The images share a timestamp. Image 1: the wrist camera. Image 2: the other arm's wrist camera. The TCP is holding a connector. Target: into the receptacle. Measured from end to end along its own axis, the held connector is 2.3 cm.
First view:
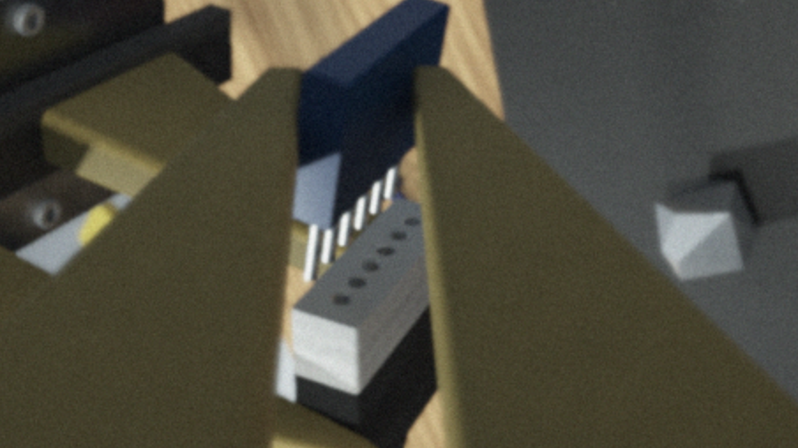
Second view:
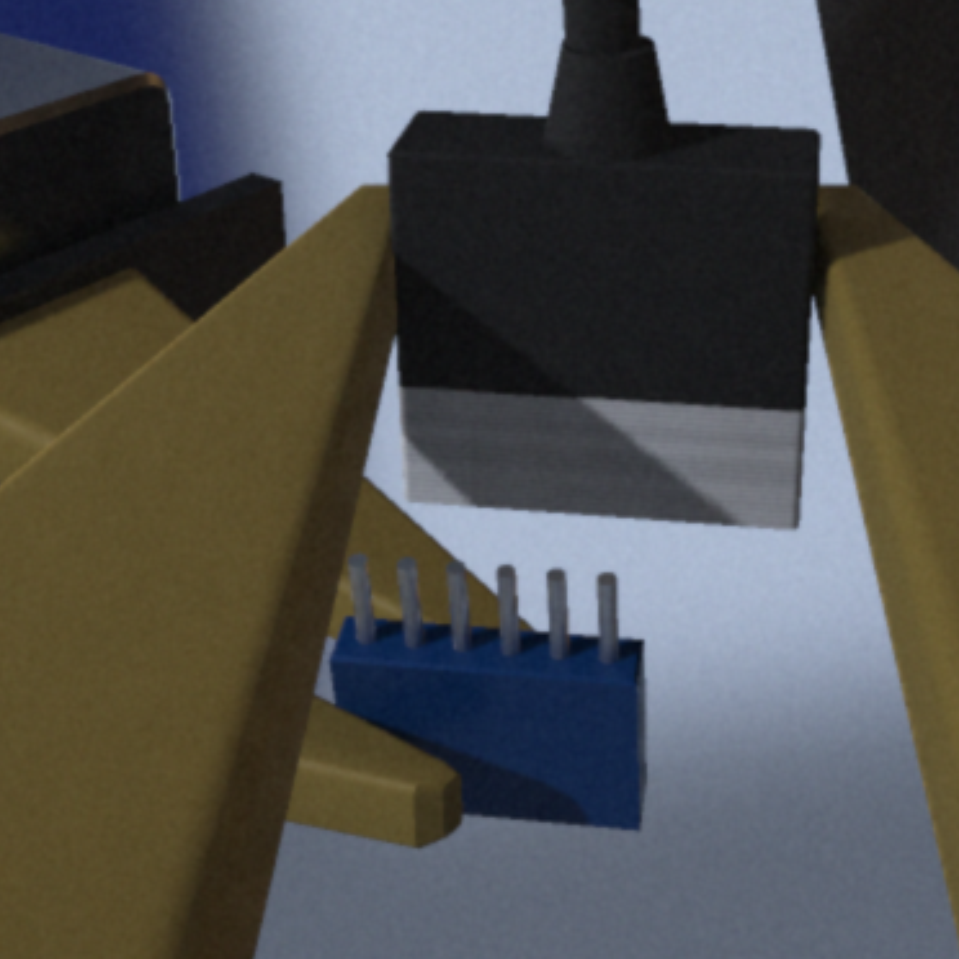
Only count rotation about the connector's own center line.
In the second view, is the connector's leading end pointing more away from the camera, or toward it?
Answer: Toward
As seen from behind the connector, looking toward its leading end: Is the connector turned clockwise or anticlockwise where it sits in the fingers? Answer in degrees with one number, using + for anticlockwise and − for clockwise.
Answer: -27
